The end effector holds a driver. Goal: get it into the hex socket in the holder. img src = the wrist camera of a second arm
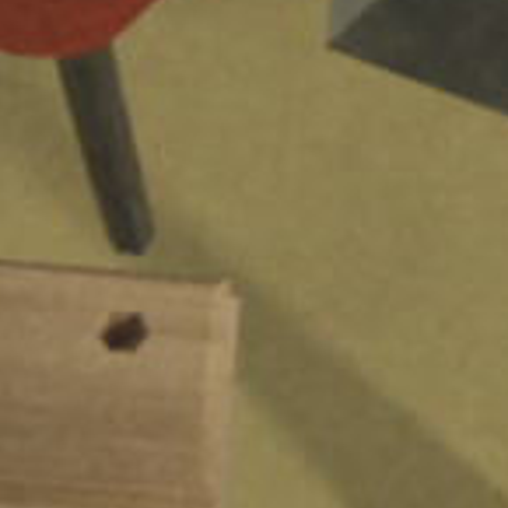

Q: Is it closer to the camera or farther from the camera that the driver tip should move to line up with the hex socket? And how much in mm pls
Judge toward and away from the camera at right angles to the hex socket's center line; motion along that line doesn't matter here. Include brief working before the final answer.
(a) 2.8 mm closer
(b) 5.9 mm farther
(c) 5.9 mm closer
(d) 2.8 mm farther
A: Leading end at (131, 235), hex socket at (122, 329)
Gap along the axis ≈ 28.0 mm
Pushed straight in, it lands at (124, 384)
Its miss has a component of 54.7 px closer to the camera
Scale that way ≈ 9.3 px/mm
Offset = 54.7 / 9.3 = 5.9 mm
So: b
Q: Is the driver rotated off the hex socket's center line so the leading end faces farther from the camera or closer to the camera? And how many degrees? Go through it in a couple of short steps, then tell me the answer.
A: Leading end at (131, 235)
20 mm back along its center line: (103, 126)
If it were straight, that would be at (137, 102)
The difference has a component of 24.2 px closer to the camera
At about 11.14 px/mm, that's 24.2 / 11.14 = 2.2 mm
Its upper end leans asin(2.2 / 20) = 6° that way, so its leading end points farther from the camera
So: 6 degrees farther
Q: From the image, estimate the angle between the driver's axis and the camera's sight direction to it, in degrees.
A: 25
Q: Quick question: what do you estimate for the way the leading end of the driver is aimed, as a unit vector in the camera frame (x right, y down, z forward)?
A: [0.14, 0.36, 0.92]
